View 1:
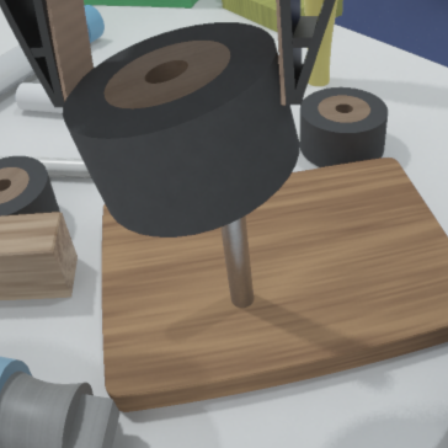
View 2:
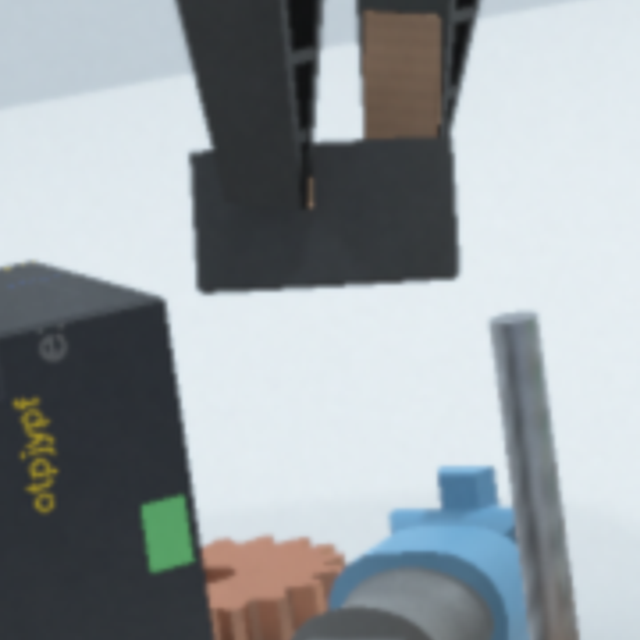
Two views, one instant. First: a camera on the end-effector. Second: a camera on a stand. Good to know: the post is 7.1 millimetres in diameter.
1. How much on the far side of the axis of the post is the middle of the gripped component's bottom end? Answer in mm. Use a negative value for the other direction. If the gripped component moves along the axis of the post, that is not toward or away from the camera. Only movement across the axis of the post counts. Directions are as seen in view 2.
11
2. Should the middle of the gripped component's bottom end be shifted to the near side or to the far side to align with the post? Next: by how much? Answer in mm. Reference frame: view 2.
near side, 11 mm
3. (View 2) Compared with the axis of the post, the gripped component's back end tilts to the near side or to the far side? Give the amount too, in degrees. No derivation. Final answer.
far side, 11°
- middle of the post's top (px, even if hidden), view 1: (222, 113)
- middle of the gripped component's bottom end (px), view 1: (200, 167)
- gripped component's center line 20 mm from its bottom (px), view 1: (166, 72)
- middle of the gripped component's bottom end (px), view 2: (329, 287)
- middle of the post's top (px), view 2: (513, 317)
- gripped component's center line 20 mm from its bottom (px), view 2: (321, 147)
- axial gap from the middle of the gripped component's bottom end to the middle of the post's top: 6 mm
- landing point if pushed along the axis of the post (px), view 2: (334, 324)
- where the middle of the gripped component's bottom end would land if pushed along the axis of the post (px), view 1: (204, 190)
